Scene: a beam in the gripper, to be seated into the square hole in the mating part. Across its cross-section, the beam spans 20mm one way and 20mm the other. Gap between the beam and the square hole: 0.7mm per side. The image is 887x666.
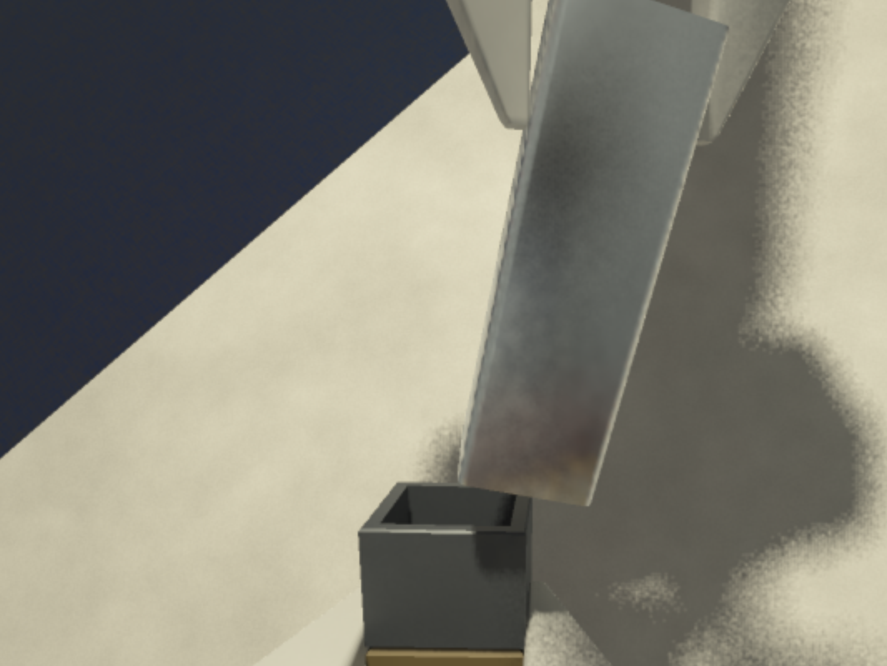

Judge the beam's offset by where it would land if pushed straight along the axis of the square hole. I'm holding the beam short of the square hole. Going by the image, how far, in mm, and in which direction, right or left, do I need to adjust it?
11.4 mm, left

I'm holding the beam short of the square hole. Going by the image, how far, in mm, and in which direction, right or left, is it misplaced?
11.4 mm, right

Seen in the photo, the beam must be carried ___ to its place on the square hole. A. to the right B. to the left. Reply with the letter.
B

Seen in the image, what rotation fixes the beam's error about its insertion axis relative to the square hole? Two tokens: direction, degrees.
clockwise 6.4

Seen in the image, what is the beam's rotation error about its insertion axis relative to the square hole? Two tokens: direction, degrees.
anticlockwise 6.4

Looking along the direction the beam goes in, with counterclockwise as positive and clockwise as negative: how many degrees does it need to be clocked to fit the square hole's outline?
-6.4°

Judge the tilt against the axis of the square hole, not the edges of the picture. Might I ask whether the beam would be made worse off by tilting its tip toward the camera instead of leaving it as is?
No

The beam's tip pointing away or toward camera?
away

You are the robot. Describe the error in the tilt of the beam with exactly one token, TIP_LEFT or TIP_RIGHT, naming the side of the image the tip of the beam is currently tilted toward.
TIP_LEFT

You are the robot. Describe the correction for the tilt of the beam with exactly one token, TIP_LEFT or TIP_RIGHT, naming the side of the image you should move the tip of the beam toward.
TIP_RIGHT

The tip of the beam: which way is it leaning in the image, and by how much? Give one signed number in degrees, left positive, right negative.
11.4°

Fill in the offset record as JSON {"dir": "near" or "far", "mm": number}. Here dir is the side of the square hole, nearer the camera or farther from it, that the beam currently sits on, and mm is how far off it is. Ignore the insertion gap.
{"dir": "near", "mm": 14.2}

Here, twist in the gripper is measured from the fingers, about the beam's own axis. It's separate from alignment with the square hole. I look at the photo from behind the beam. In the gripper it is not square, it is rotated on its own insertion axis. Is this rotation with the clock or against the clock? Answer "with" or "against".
with

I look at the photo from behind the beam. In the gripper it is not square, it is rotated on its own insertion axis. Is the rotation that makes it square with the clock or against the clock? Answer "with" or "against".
against
